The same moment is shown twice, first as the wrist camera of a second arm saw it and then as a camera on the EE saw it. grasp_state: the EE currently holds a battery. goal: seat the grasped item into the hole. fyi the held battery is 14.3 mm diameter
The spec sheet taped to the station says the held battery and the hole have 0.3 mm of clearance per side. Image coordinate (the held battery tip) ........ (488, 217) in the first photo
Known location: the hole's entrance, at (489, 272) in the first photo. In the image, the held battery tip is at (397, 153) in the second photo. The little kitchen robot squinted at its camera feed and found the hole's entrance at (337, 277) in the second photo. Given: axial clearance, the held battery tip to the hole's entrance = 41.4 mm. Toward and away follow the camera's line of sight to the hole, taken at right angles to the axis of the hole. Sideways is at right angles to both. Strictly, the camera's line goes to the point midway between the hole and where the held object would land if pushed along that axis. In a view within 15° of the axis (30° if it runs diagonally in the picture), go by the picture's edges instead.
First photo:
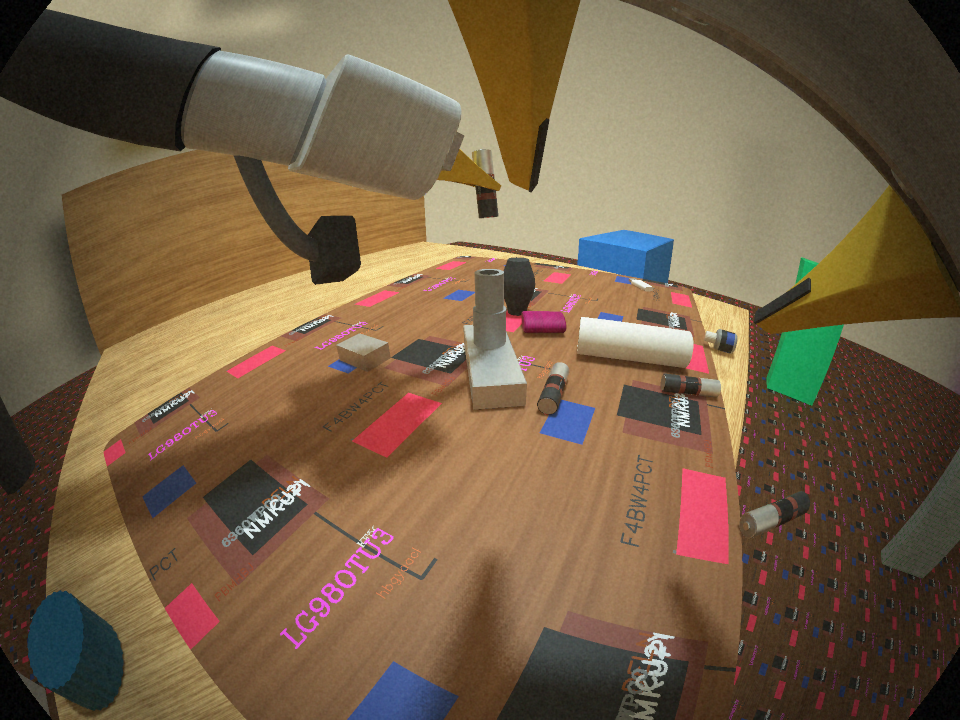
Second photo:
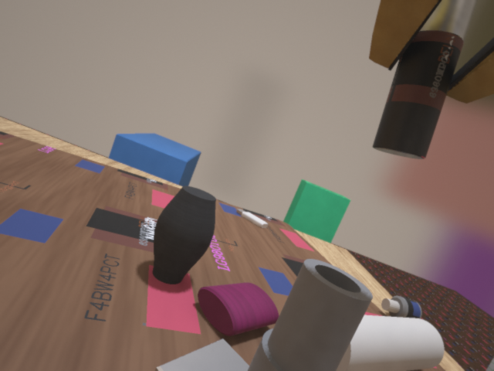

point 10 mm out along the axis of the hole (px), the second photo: (351, 249)
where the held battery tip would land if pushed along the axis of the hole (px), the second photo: (337, 278)
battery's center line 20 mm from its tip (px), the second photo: (419, 84)
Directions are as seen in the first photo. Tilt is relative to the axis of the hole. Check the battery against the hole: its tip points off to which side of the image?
Right
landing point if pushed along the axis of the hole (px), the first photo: (489, 272)
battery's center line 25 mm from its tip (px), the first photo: (485, 184)
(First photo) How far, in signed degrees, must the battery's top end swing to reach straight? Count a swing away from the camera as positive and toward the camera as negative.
-6°
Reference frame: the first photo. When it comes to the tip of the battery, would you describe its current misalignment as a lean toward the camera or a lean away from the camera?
Toward
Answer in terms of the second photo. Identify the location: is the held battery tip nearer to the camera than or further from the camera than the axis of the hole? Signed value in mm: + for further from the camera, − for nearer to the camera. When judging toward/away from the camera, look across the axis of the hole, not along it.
0.0
